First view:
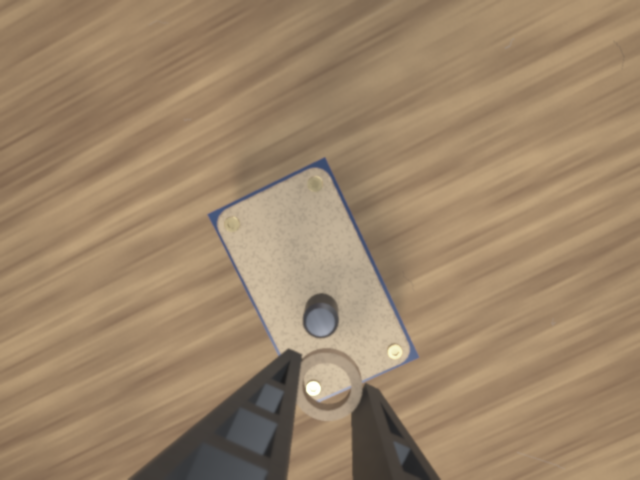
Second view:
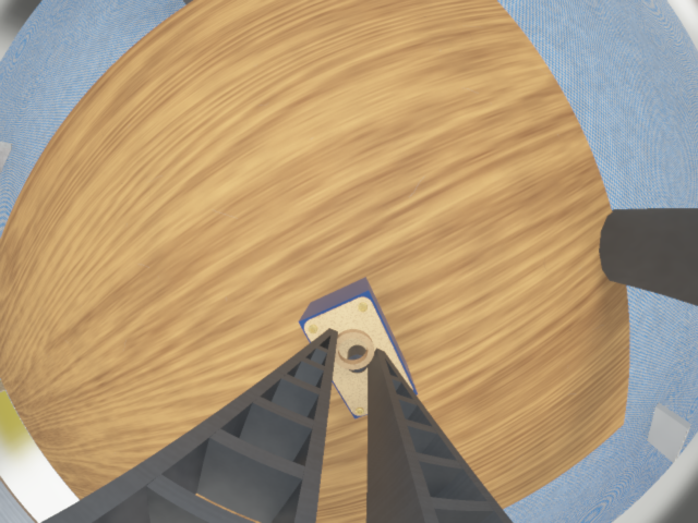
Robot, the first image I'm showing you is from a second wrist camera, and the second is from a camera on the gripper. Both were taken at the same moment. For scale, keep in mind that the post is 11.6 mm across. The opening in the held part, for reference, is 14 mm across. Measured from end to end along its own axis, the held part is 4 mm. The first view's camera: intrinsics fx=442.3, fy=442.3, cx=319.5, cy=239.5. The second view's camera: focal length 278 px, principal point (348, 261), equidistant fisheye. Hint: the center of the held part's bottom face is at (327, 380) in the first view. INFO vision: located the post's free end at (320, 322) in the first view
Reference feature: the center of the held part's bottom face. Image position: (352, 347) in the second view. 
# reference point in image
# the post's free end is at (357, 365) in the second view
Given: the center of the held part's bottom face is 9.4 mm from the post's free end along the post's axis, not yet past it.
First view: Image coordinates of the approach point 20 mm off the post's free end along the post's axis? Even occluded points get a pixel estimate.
(318, 344)

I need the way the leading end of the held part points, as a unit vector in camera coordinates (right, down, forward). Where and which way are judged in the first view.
[0.09, -0.08, 0.99]

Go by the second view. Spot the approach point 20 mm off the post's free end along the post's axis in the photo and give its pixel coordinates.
(357, 384)

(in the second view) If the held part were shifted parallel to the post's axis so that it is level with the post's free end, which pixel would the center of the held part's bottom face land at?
(352, 340)

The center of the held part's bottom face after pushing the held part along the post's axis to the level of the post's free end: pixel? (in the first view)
(328, 368)

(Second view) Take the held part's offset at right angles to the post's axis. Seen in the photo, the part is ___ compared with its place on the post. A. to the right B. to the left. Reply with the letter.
B

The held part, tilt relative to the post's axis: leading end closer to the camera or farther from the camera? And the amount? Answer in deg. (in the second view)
Closer, 2 degrees

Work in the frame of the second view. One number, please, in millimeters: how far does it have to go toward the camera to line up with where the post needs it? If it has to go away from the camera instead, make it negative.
-14.9 mm

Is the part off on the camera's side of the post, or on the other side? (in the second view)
the camera's side

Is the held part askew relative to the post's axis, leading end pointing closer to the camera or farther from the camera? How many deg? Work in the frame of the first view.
Farther, 1 degree
